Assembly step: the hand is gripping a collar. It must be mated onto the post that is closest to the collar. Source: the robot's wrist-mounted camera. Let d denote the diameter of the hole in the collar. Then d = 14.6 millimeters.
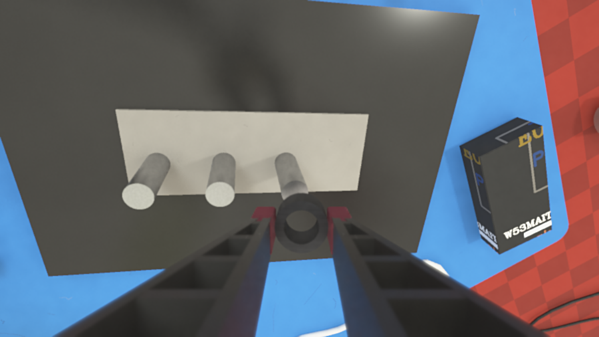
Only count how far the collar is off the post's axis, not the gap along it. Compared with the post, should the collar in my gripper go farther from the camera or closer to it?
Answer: It should go closer to the camera.
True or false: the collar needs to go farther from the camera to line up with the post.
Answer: False
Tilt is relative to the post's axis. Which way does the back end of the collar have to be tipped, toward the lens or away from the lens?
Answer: Away from the lens
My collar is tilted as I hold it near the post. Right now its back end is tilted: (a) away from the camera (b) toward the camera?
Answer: b
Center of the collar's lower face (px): (301, 216)
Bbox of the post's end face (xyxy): [281, 180, 308, 204]
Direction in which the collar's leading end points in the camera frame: [0.00, -0.16, 0.99]
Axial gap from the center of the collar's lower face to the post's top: 1.84 cm
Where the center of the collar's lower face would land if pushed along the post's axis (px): (295, 196)
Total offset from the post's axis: 0.24 cm
